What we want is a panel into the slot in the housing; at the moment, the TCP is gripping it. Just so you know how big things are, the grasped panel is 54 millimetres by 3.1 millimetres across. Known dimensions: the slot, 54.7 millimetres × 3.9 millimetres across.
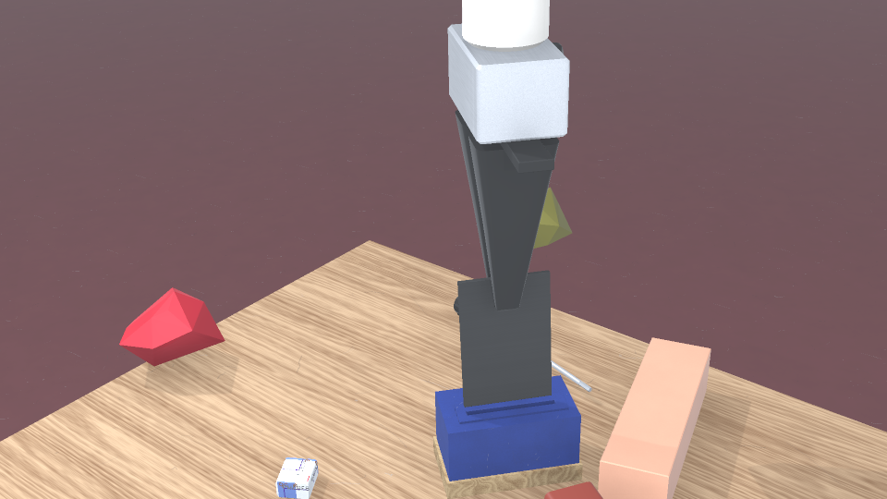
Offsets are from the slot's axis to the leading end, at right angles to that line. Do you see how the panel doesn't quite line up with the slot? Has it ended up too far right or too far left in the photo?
It's ended up too far left.
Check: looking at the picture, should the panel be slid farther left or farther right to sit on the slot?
Farther right
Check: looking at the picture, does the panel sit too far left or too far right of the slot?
Too far left
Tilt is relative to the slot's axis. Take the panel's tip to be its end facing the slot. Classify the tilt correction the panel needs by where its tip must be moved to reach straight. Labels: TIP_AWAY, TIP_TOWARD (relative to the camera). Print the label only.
TIP_AWAY
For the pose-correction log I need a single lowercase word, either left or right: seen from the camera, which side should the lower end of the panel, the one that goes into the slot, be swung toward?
left
